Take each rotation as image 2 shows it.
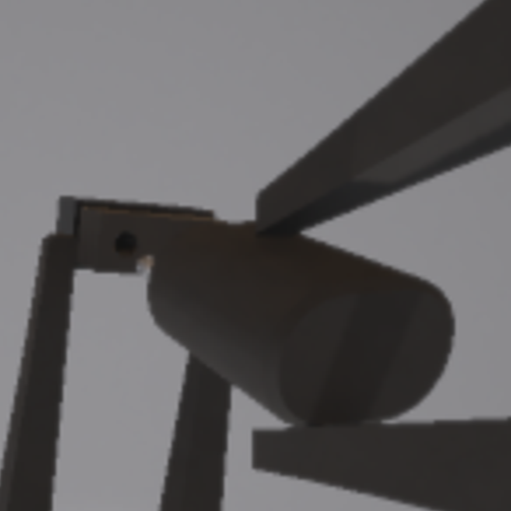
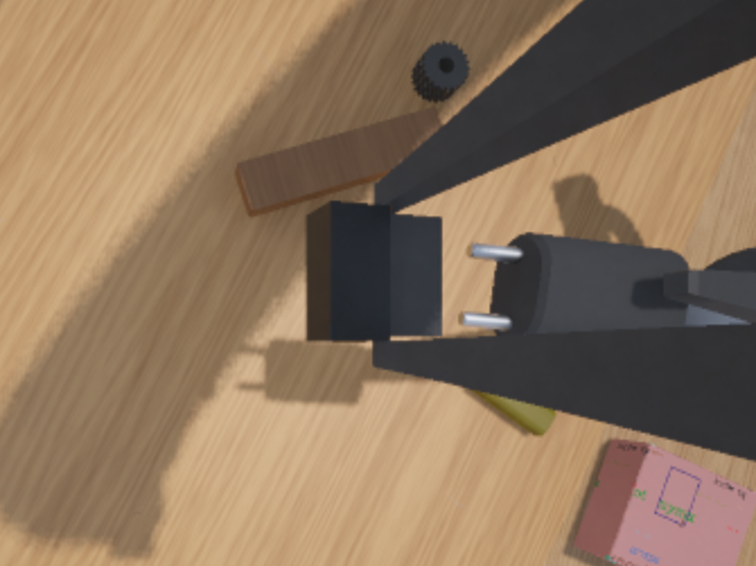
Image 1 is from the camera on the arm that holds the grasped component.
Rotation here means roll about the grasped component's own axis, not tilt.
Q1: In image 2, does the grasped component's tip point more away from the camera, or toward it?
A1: toward

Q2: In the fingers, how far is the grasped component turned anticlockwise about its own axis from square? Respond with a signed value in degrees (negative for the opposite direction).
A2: -8

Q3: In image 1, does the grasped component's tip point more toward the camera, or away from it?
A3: away

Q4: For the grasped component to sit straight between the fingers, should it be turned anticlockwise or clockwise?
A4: anticlockwise
